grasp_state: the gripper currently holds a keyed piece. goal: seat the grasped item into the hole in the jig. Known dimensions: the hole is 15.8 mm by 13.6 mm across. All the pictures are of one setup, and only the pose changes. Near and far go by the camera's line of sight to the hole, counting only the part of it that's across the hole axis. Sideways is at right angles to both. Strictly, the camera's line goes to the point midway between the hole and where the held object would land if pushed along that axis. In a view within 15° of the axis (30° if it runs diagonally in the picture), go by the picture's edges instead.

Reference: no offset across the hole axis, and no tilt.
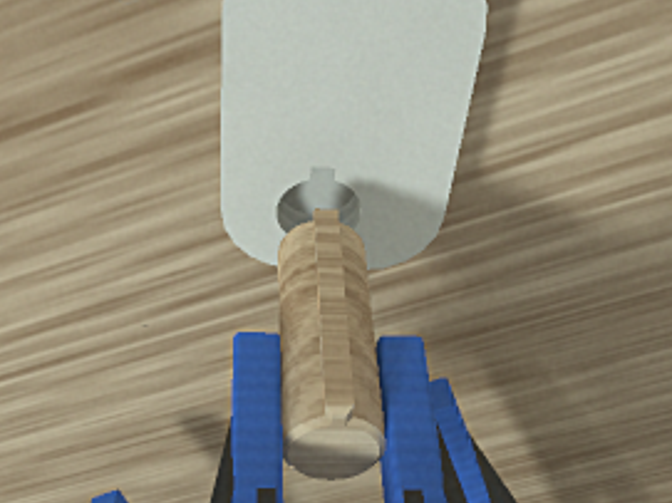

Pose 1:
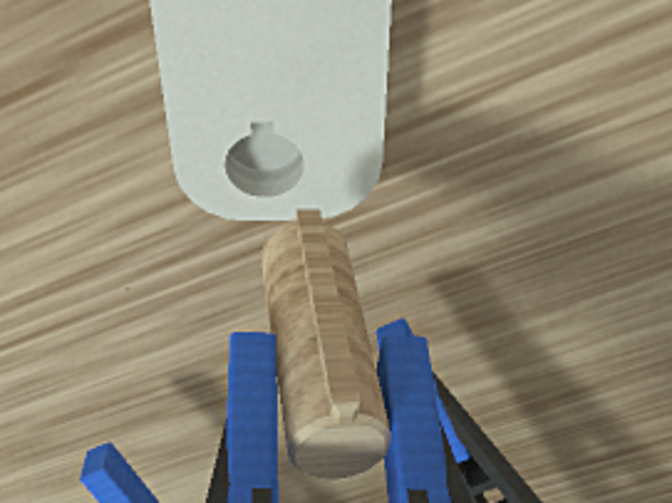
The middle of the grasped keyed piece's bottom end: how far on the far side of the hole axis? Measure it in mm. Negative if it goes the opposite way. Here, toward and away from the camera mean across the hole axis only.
-2.0
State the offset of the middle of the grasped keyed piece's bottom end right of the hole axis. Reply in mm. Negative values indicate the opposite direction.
6.0
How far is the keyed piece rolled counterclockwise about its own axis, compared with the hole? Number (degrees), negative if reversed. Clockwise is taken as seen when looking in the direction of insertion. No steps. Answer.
-5
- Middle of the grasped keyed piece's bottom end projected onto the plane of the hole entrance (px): [299, 156]
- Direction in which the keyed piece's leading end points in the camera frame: [-0.14, -0.72, 0.68]
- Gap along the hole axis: 24.1 mm

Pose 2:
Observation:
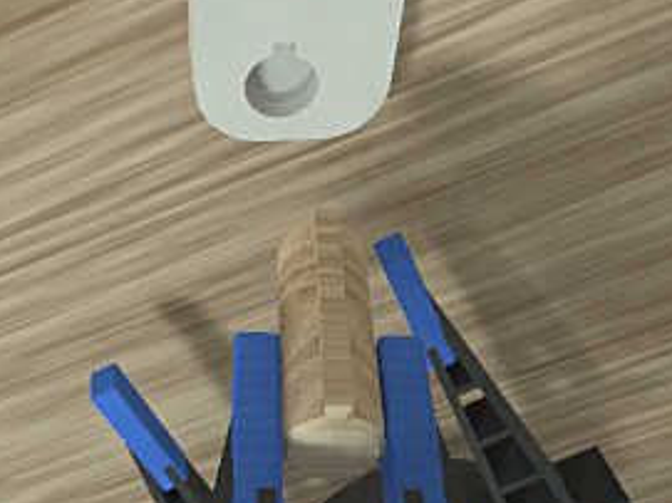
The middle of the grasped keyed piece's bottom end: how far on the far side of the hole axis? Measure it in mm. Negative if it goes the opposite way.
0.0
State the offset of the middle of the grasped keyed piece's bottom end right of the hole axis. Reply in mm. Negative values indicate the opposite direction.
0.0
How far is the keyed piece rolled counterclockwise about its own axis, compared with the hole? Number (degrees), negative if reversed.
0
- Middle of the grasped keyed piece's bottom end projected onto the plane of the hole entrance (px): [281, 86]
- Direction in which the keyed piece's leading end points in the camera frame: [-0.05, -0.73, 0.68]
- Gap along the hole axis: 41.8 mm

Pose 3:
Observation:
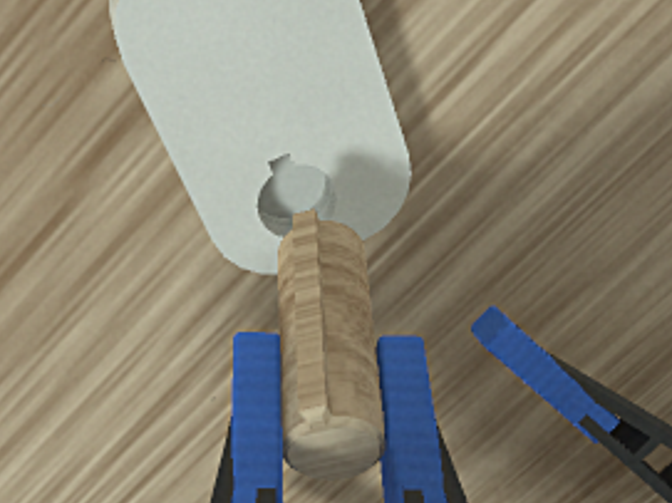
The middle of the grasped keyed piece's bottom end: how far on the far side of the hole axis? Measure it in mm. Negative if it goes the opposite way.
0.0
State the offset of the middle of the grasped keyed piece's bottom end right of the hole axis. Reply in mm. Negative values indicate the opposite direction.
0.0
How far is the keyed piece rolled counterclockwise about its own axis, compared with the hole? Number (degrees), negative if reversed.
0
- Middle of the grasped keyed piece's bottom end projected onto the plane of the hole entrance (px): [297, 202]
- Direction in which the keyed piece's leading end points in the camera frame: [-0.05, -0.73, 0.68]
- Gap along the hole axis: 16.3 mm

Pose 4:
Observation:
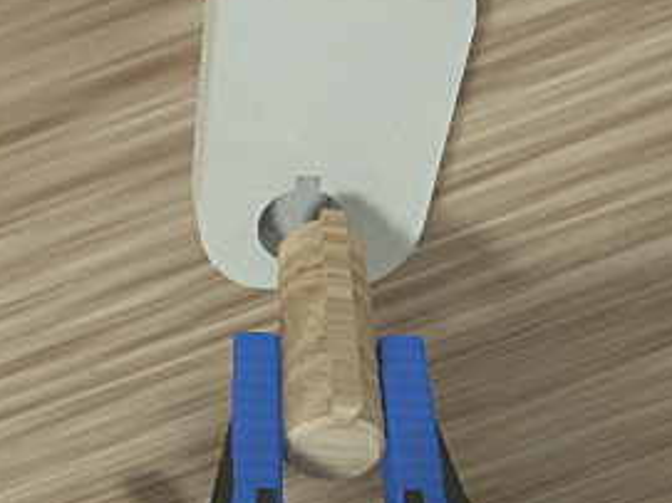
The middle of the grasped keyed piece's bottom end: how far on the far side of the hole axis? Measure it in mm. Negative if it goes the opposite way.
2.0
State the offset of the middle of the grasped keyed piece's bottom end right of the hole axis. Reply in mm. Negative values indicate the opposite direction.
1.8
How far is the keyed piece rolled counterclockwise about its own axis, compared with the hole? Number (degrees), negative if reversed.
-2
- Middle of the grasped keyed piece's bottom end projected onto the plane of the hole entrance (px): [314, 232]
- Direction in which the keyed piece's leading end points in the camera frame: [-0.05, -0.73, 0.68]
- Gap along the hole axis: 4.8 mm

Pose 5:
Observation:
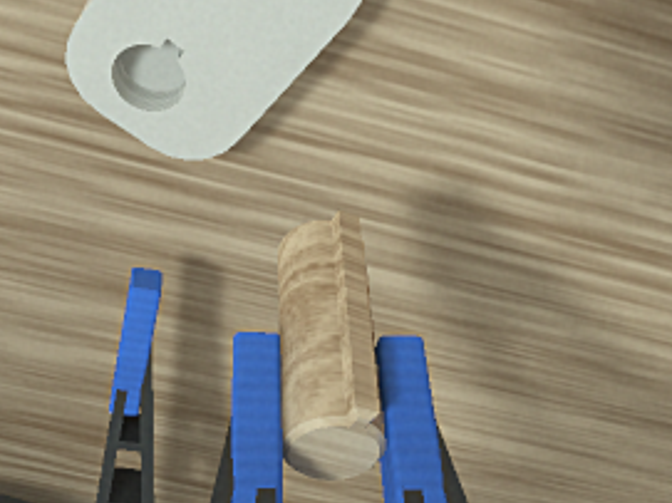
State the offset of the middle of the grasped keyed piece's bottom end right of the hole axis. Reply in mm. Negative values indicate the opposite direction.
33.8
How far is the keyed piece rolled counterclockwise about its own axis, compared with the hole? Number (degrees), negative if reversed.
12
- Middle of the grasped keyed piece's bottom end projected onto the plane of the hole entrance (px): [331, 104]
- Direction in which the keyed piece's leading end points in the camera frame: [-0.05, -0.73, 0.68]
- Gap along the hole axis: 43.3 mm

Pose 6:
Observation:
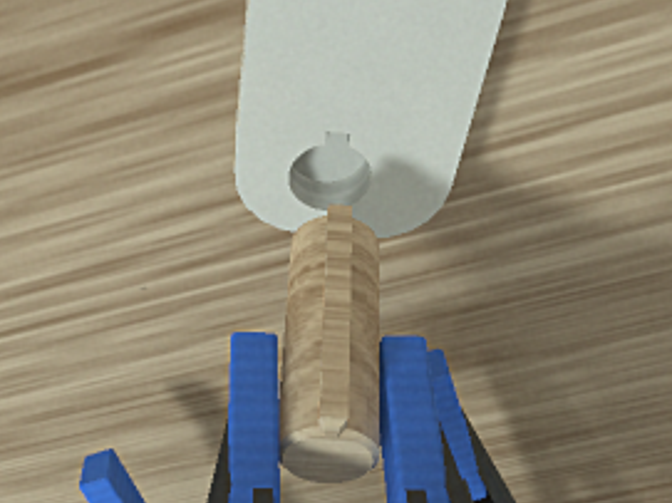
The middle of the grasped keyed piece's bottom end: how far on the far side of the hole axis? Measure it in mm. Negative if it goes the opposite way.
0.0
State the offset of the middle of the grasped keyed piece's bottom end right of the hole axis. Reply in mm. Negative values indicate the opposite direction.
0.0
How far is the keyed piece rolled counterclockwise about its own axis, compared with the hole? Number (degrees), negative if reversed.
3
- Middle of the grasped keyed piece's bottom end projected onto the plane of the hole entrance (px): [330, 178]
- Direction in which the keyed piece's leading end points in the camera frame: [0.03, -0.78, 0.62]
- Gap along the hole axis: 15.7 mm

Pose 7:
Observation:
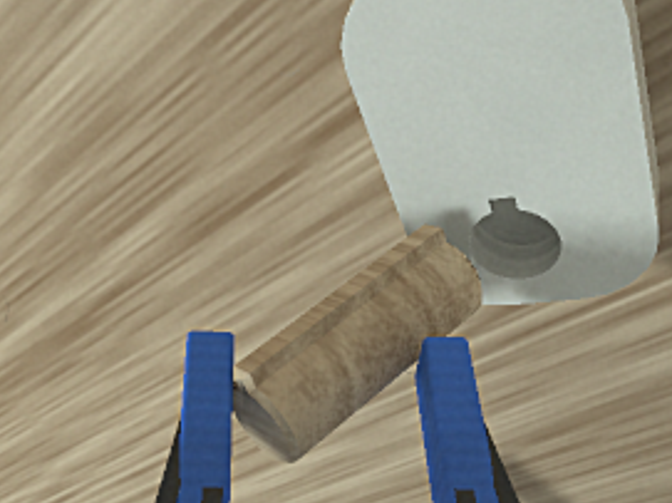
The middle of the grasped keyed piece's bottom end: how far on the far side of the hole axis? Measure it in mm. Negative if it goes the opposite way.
3.1
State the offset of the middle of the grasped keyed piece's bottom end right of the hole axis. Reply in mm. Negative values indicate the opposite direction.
-8.4
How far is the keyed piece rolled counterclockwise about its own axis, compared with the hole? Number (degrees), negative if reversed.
3
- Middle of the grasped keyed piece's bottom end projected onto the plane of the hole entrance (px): [455, 251]
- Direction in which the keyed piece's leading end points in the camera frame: [0.71, -0.54, 0.45]
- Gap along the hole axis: 5.0 mm
